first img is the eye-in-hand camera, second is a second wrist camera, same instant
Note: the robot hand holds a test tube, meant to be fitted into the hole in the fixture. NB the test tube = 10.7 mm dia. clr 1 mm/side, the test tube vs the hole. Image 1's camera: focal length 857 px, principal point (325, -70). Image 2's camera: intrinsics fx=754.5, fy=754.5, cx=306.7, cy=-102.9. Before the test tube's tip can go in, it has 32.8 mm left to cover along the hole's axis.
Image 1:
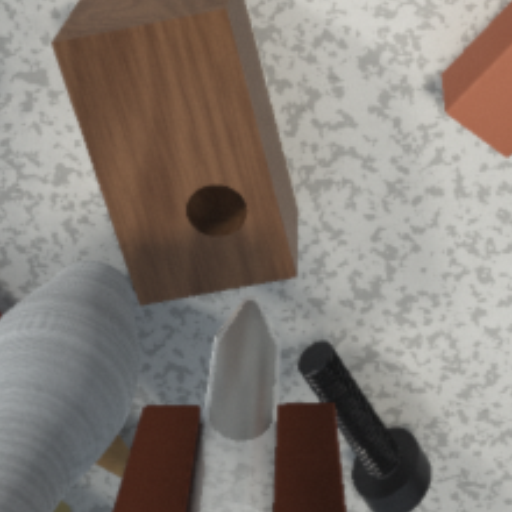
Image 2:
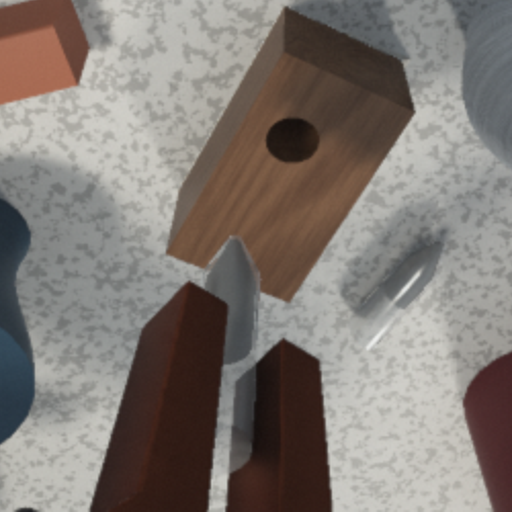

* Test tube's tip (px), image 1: (251, 301)
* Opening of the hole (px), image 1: (216, 211)
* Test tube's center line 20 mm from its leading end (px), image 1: (242, 400)
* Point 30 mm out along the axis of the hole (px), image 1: (198, 318)
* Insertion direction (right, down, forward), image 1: [-0.02, -0.31, 0.95]
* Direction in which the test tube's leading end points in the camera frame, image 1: [-0.02, -0.31, 0.95]
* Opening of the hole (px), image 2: (292, 140)
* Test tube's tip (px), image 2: (235, 240)
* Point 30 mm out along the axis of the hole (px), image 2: (292, 234)
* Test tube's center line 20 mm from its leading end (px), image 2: (226, 329)
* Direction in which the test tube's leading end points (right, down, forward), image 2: [-0.02, -0.31, 0.95]
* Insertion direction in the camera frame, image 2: [-0.02, -0.31, 0.95]
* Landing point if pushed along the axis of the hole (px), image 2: (245, 136)
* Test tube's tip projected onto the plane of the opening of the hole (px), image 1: (261, 185)
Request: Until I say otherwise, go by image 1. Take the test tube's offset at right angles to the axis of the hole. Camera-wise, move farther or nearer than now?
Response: Farther
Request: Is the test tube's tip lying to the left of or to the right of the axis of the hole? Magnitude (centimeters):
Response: 0.8 cm right
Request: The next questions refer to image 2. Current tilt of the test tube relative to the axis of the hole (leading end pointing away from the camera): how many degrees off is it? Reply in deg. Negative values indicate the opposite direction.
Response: 0
